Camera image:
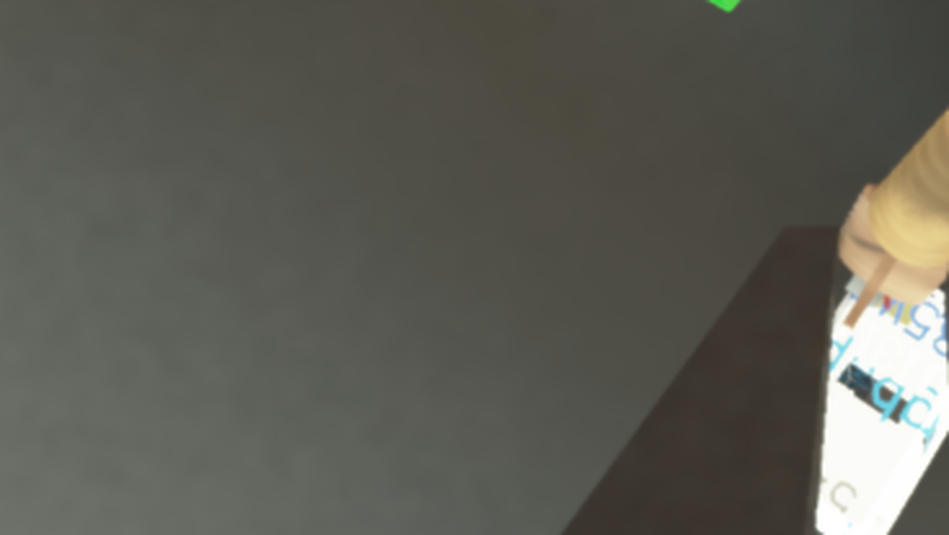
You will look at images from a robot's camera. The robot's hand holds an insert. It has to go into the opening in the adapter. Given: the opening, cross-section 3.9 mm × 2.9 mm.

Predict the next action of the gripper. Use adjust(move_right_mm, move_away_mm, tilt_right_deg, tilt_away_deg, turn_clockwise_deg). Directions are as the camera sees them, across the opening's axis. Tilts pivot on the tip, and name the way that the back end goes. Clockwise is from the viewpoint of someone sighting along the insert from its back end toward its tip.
adjust(-1.3, -2.0, -9, 7, 1)
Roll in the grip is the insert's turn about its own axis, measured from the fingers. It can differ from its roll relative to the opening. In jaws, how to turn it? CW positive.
-31°
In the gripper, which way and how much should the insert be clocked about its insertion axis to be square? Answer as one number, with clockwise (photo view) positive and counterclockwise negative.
-31°
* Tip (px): [866, 288]
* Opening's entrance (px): [856, 378]
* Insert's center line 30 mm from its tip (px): [923, 211]
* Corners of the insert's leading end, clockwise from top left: [858, 268], [887, 288], [874, 309], [845, 289]
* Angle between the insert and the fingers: 41°
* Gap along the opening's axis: 24 mm
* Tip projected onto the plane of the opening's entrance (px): [867, 361]
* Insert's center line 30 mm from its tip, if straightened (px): [865, 168]
